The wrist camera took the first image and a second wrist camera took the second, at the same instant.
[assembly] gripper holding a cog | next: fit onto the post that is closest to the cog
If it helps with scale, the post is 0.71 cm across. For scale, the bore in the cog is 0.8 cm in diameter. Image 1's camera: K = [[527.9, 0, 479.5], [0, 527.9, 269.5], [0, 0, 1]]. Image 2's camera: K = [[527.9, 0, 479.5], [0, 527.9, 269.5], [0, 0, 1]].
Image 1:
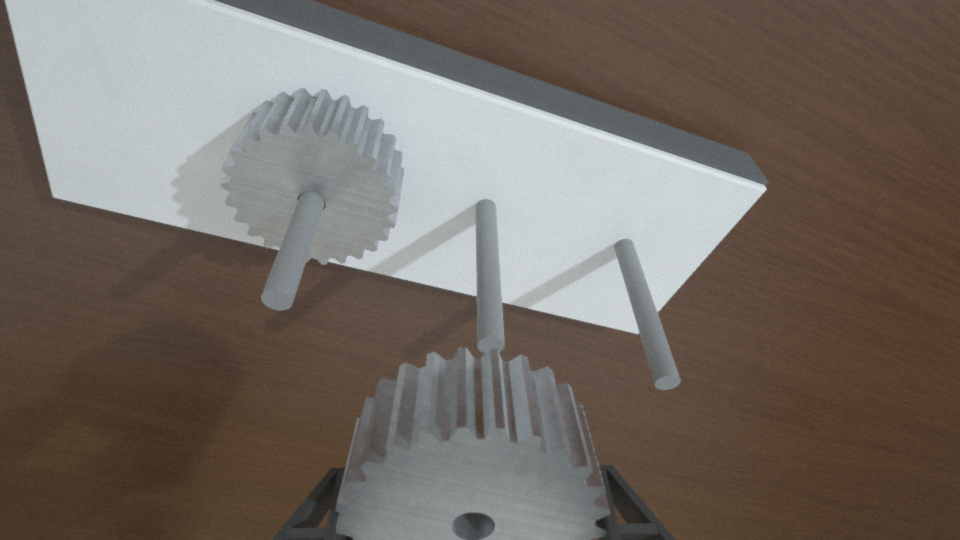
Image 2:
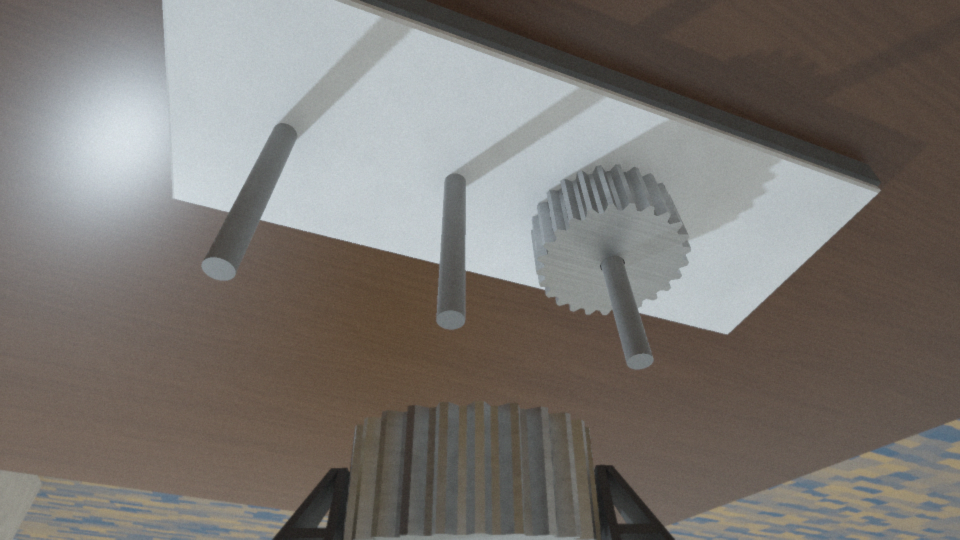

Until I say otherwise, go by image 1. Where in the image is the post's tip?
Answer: [491, 345]

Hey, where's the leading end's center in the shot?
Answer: [471, 439]

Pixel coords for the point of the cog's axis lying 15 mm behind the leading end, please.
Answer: [472, 499]

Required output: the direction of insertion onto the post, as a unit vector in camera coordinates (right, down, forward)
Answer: [-0.02, -0.69, 0.72]

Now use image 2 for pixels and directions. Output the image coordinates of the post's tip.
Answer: [450, 320]

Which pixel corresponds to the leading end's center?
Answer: [472, 436]

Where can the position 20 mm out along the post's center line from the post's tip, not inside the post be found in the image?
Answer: [448, 389]

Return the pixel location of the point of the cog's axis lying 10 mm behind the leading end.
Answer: [472, 486]

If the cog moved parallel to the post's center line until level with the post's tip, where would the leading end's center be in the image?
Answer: [471, 331]

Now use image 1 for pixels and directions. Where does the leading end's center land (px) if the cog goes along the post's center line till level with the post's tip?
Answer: [471, 334]

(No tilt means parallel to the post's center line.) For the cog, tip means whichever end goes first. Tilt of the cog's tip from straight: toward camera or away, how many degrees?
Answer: Away, 14.9°

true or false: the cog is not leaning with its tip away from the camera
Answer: false

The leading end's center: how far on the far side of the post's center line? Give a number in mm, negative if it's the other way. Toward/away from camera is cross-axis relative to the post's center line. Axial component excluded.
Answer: -4.6

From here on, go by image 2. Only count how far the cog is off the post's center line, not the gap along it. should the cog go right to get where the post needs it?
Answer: no
